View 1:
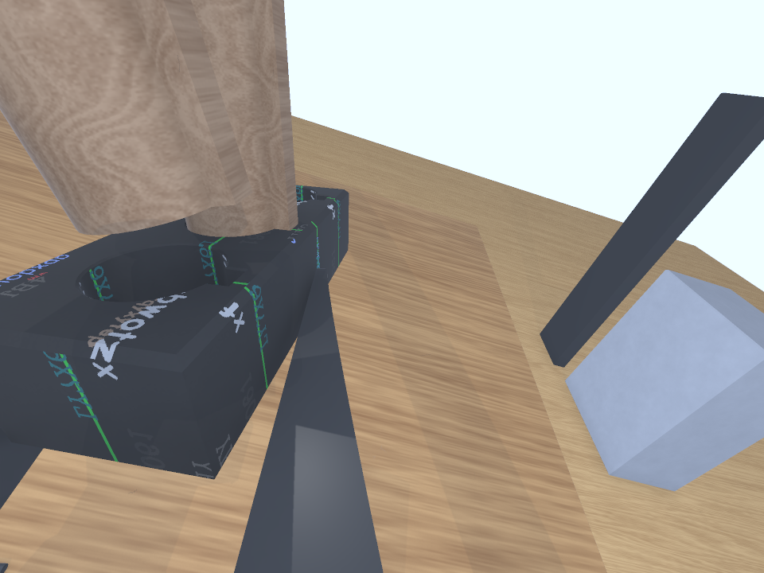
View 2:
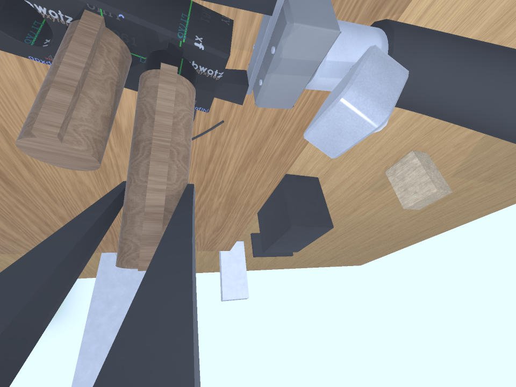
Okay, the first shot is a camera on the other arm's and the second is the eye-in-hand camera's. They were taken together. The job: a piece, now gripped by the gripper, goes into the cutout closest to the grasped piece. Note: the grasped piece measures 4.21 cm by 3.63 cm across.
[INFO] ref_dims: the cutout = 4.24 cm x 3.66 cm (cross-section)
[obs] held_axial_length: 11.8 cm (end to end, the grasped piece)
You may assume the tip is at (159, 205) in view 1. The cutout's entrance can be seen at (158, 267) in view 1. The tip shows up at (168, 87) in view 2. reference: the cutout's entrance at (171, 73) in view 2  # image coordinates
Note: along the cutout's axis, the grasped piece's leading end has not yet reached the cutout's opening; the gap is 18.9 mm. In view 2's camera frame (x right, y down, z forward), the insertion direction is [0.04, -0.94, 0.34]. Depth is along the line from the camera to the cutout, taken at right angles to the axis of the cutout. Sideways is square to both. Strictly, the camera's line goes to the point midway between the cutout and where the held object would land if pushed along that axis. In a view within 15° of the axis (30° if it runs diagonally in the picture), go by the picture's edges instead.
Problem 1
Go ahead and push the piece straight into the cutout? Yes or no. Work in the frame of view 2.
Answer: No. Swing the piece's rear end 5 degrees to the left and 9 degrees nearer to the camera, pivoting on its tip. Shift the piece 5.9 mm further from the camera. Then push it straight in.
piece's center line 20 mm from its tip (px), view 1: (119, 122)
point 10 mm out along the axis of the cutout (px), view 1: (149, 235)
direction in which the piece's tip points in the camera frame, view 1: [0.12, 0.84, 0.53]
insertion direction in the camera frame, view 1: [-0.05, 0.87, 0.49]
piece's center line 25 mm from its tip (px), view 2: (165, 121)
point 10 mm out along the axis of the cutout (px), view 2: (169, 83)
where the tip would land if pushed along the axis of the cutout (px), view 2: (173, 67)
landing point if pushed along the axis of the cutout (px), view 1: (176, 270)
